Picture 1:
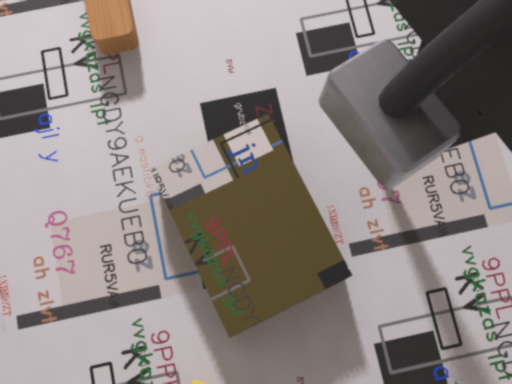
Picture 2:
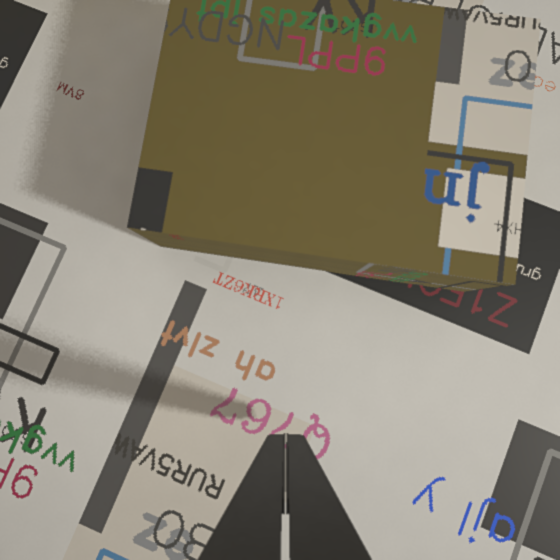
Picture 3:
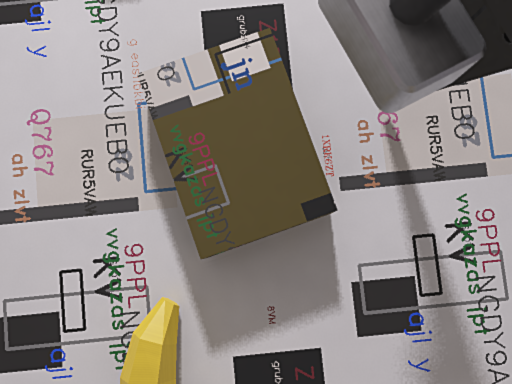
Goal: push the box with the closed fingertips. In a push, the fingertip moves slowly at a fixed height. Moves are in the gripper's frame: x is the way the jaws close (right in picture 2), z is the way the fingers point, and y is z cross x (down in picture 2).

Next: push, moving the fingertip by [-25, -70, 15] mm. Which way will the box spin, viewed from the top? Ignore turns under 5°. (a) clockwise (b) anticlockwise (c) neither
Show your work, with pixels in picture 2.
The push goes from [285, 439] to [210, 212].
In picture 2, it goes mostly up.
The center of mass is at [331, 144]. Projected to the push's height, it's at [329, 151].
The push's line passes left of the center of mass.
Pushing up, left of the center of mass, turns it clockwise.
Answer: a

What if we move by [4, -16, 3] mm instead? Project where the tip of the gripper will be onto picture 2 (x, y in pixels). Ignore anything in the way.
[299, 384]

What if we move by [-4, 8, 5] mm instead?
[272, 455]
